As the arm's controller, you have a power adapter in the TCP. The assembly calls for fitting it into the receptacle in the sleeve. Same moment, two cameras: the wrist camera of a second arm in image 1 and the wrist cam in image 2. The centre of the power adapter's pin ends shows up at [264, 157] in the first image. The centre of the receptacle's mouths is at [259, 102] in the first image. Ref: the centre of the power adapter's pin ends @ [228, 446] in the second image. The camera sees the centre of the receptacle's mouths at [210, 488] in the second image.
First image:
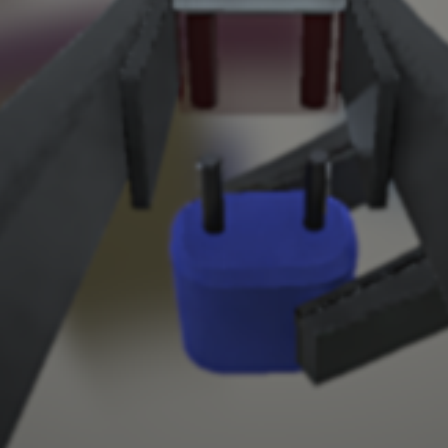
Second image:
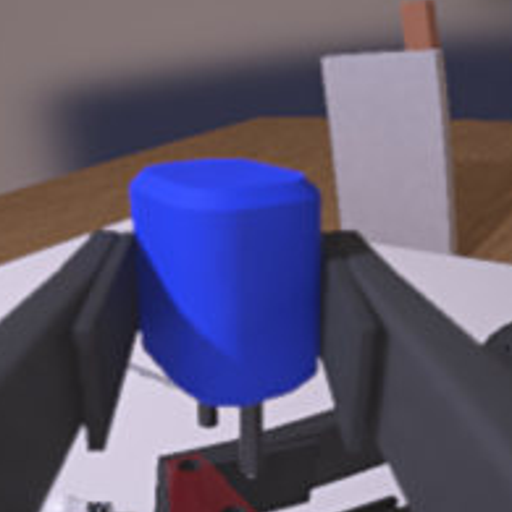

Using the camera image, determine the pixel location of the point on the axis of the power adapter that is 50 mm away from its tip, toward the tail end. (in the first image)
[263, 324]
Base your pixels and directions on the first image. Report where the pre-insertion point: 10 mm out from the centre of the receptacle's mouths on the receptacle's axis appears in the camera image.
[259, 146]
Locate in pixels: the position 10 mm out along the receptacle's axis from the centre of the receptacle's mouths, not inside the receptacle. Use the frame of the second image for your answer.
[208, 447]
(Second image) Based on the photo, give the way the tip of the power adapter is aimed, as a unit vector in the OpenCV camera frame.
[0.03, 0.99, 0.16]
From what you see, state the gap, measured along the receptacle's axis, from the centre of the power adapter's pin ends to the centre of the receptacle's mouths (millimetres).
9 mm
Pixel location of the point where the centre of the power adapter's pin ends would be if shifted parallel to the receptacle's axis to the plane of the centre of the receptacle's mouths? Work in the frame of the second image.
[229, 484]
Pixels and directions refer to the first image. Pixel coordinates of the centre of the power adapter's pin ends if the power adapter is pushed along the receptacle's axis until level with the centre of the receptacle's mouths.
[265, 115]
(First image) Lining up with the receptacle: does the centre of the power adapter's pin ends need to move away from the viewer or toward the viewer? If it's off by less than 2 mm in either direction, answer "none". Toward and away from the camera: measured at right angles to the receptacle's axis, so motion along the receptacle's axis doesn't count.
Away
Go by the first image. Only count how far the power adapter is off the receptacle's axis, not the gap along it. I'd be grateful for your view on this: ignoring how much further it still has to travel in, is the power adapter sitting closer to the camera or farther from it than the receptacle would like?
closer
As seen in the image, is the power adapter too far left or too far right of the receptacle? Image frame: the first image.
Too far right
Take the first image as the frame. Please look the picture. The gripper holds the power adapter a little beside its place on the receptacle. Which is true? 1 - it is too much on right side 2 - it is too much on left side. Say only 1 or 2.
1
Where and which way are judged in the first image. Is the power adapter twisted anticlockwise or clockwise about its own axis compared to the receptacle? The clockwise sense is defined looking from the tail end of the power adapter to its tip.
Clockwise
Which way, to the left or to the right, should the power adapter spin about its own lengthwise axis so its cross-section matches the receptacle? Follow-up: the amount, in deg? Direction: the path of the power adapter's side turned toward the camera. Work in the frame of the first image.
Left, 2 degrees
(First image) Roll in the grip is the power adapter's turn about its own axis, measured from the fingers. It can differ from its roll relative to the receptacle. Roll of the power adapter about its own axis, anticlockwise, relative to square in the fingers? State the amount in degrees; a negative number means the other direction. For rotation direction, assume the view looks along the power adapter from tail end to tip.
26
